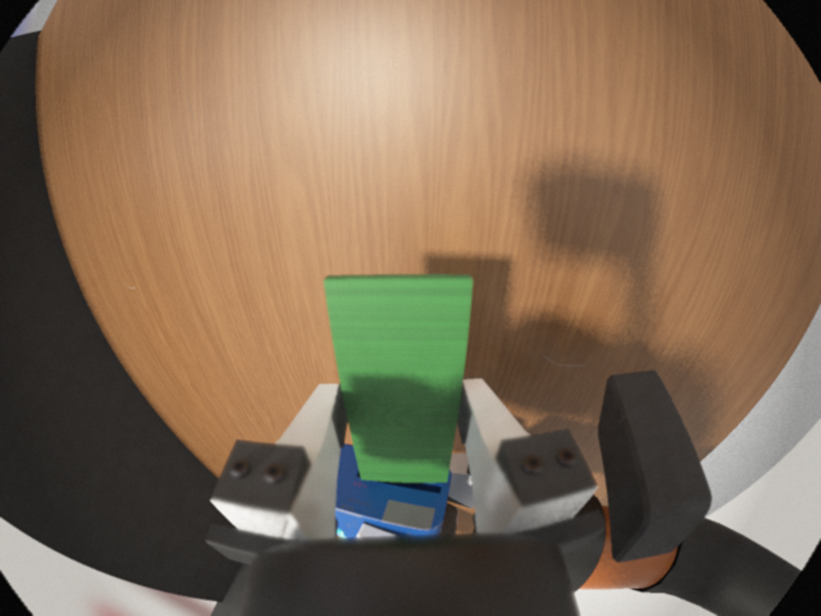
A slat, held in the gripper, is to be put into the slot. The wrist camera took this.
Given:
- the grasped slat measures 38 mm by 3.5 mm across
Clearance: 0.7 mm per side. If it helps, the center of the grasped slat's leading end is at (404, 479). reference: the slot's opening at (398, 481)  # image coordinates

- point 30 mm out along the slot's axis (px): (396, 443)
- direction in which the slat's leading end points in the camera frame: [0.02, 0.89, 0.46]
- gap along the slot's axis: 3 mm
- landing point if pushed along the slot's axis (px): (404, 482)
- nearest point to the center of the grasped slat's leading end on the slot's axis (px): (398, 478)
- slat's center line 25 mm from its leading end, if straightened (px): (402, 447)
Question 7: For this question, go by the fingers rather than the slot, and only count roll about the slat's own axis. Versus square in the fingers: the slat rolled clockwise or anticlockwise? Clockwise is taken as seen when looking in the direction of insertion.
clockwise
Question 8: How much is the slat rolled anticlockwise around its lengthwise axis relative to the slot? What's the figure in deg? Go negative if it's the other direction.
11
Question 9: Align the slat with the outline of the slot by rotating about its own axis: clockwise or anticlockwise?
clockwise
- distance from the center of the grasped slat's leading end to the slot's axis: 3 mm
